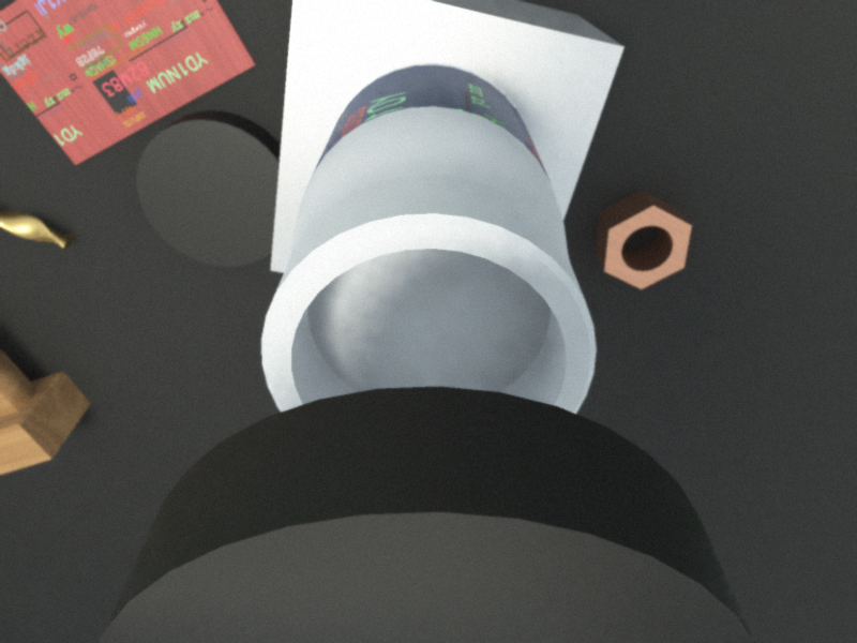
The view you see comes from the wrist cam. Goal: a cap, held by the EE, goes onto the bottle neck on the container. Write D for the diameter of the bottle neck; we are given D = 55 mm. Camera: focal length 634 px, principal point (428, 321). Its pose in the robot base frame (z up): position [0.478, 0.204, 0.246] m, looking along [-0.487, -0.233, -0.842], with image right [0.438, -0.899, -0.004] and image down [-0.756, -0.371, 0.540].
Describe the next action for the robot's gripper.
It's lined up and straight, so slide it straight on.
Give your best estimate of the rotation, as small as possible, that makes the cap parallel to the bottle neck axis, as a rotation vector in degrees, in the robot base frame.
[0, 0, 0]
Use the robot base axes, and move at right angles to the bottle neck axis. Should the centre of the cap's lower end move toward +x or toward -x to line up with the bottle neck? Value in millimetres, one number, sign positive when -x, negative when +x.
0.0
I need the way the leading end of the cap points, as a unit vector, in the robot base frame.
[0.00, 0.00, -1.00]
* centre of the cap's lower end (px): (427, 598)
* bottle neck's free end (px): (428, 372)
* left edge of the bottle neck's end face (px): (268, 371)
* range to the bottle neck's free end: 10.5 cm
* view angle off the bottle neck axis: 37°
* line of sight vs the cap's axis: 56°
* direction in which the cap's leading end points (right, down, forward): [0.00, -0.54, 0.84]
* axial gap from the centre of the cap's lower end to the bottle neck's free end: 41.0 mm
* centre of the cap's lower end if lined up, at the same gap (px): (427, 598)
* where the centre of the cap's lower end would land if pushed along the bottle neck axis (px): (428, 372)
